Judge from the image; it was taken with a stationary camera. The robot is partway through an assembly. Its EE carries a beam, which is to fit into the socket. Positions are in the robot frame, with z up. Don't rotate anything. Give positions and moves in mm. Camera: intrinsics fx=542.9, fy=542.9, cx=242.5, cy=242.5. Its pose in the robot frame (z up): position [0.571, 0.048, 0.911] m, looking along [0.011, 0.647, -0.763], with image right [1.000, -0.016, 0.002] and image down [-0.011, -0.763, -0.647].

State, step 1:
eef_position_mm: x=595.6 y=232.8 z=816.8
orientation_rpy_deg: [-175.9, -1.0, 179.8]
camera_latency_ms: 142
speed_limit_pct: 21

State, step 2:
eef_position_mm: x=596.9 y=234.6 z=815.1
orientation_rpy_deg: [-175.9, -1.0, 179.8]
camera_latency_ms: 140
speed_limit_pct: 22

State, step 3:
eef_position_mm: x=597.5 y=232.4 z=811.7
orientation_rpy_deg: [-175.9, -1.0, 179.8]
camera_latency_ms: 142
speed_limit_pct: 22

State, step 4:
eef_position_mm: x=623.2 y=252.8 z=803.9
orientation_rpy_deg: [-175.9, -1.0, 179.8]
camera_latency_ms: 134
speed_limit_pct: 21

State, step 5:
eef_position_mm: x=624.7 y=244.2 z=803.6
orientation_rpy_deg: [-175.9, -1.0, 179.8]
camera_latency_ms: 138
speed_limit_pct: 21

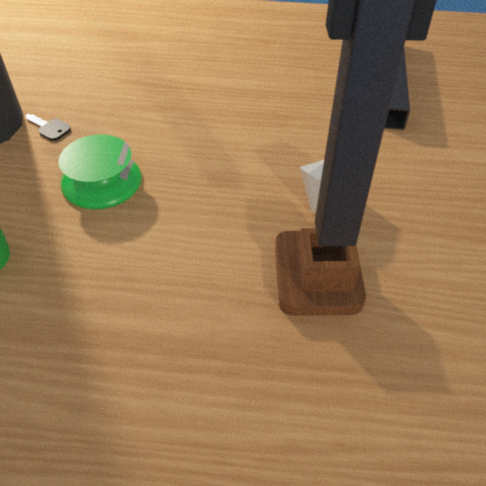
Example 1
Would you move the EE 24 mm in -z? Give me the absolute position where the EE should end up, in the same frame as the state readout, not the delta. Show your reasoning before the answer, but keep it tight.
Now at x=624.7 y=244.2 z=803.6
Move by x=0.0 y=0.0 z=-24.0
x: 624.7 + 0.0 = 624.7
y: 244.2 + 0.0 = 244.2
z: 803.6 - 24.0 = 779.6
Answer: x=624.7 y=244.2 z=779.6
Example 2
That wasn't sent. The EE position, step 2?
x=596.9 y=234.6 z=815.1
